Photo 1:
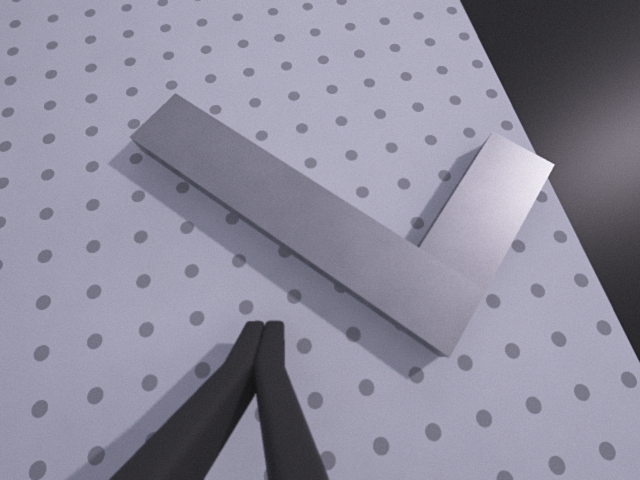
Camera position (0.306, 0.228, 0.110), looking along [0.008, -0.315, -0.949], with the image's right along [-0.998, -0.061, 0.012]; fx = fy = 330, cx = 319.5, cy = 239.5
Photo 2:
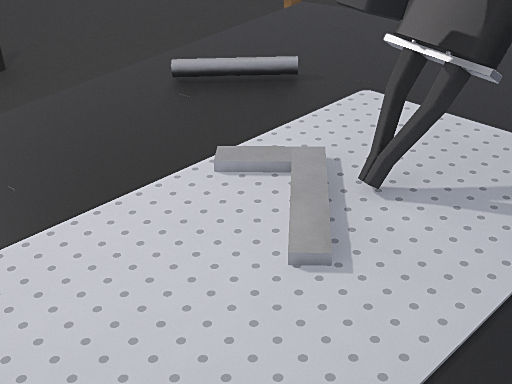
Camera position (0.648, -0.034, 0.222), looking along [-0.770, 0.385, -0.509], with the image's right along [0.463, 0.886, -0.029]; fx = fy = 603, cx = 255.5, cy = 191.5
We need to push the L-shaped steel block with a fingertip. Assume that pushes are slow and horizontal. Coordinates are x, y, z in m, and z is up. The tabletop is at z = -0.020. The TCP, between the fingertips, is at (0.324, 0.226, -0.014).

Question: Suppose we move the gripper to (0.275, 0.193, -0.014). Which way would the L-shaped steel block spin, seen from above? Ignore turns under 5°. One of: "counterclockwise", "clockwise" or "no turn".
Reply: counterclockwise

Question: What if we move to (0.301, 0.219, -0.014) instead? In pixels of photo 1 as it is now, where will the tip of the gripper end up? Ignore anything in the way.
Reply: (330, 323)

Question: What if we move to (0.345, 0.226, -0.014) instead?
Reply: (208, 334)

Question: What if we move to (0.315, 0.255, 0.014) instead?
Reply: (270, 460)

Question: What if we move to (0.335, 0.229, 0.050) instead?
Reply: (150, 342)

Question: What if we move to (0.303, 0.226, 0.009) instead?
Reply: (327, 340)

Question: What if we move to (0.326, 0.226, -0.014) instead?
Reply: (259, 337)
